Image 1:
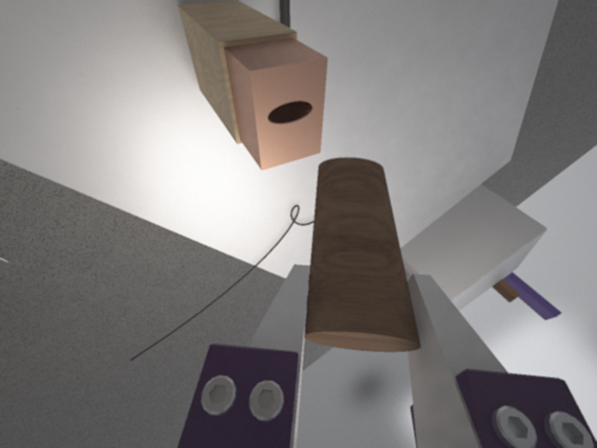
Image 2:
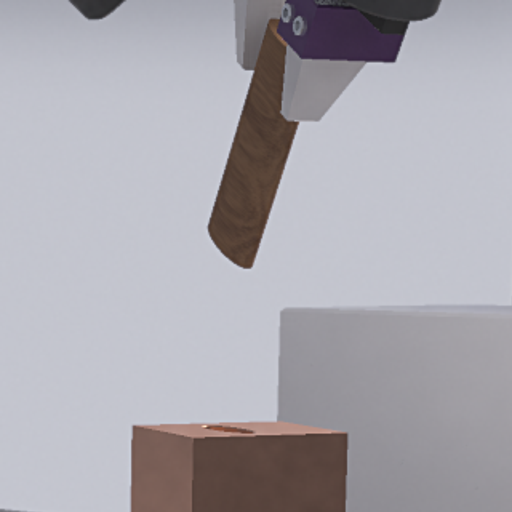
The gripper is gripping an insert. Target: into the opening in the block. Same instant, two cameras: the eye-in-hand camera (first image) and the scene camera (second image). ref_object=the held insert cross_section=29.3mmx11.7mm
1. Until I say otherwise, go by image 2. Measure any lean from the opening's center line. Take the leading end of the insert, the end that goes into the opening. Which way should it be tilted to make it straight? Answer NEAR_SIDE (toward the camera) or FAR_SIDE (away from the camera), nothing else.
NEAR_SIDE
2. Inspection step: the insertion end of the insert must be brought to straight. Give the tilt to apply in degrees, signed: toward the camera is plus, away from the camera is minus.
31°
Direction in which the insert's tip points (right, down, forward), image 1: [0.09, -0.72, 0.69]
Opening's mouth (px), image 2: [228, 429]
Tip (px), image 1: [350, 168]
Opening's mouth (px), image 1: [291, 112]
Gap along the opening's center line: 63 mm
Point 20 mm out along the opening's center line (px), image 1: [307, 127]
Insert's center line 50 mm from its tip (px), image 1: [356, 258]
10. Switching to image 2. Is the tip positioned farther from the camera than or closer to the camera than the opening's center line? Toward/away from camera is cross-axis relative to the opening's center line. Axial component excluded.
Closer
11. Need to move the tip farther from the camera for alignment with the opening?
Yes
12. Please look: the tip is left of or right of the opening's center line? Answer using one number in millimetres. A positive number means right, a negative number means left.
-1
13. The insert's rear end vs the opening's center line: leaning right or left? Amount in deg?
Right, 14°
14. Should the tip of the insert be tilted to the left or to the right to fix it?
The tip should be tilted to the right.
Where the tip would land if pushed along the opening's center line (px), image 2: [225, 429]
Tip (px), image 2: [230, 245]
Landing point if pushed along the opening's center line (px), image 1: [287, 109]
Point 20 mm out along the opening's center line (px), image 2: [229, 371]
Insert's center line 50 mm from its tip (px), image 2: [270, 114]
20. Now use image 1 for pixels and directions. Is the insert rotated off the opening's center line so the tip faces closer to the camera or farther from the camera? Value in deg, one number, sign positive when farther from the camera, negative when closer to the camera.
26
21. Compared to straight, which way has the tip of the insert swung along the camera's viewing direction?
Away from the camera
